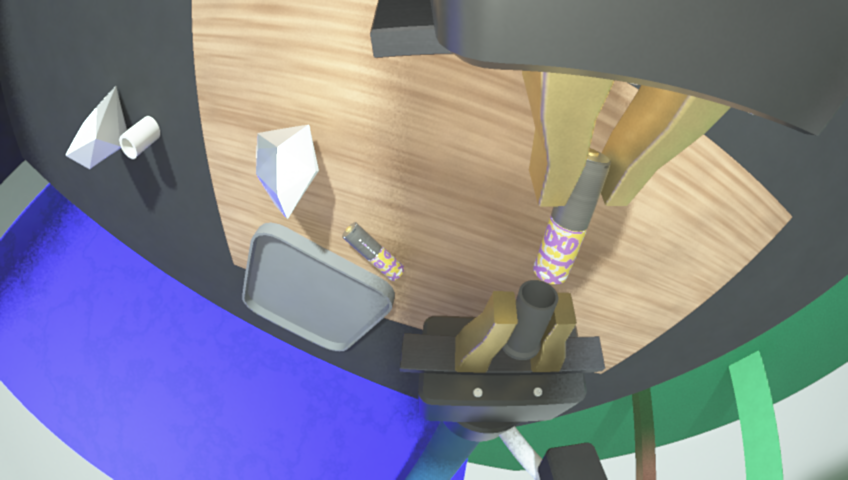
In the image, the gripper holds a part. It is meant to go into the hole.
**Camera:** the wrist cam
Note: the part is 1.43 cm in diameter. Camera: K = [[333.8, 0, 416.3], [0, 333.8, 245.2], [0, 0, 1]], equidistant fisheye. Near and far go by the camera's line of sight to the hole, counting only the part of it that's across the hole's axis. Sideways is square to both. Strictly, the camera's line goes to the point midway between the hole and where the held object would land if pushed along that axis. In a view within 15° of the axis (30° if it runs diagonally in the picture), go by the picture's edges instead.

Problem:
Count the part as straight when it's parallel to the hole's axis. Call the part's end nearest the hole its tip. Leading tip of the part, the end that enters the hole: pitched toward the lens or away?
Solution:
Toward the lens
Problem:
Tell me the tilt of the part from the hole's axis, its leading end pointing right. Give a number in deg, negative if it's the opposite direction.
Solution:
-2
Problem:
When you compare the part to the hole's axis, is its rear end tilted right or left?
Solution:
right
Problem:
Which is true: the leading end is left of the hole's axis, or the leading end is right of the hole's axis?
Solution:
right
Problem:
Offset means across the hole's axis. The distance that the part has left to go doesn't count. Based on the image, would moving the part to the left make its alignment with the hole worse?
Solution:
No
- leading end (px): (550,272)
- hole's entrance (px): (538,294)
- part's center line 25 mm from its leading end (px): (570,219)
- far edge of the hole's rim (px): (542,283)
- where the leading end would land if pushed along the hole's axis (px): (542,293)
